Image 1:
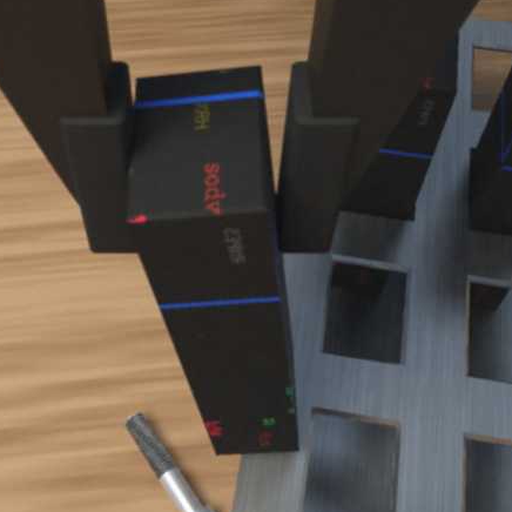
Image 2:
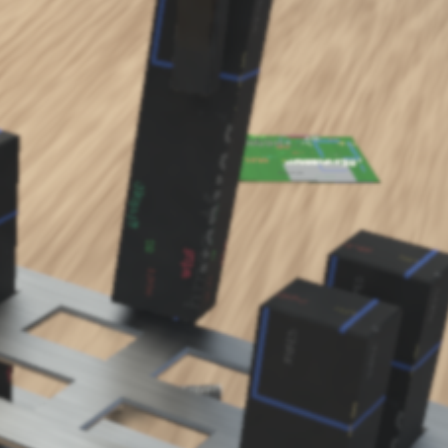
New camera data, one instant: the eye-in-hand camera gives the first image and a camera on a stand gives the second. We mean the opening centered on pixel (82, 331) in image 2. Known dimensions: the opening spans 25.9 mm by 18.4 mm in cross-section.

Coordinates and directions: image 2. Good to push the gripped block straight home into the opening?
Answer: No. Tilt the gripped block's tail end 4 degrees left and 7 degrees to the near side, pivoting on its leading end. Turn it 10 degrees clockwise, as seen from its tail end. Move the gripped block 21.6 mm left and 13.6 mm to the near side. Then slide it straight in.

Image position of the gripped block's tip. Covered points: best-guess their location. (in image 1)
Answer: (256, 399)

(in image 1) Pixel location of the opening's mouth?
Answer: (350, 473)

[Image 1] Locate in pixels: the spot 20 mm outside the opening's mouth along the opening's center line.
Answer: (366, 442)

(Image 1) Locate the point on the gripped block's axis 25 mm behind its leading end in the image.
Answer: (244, 348)

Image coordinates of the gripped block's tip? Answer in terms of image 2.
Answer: (163, 305)

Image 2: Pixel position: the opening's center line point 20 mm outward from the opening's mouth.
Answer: (86, 263)

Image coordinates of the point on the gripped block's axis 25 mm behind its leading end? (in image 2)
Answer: (178, 217)

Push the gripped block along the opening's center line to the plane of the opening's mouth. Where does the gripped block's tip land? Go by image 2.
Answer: (162, 314)

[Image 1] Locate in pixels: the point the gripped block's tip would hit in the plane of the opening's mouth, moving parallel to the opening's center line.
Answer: (255, 404)

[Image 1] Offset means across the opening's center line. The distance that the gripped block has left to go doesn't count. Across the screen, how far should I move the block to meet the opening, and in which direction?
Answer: 24.1 mm to the right
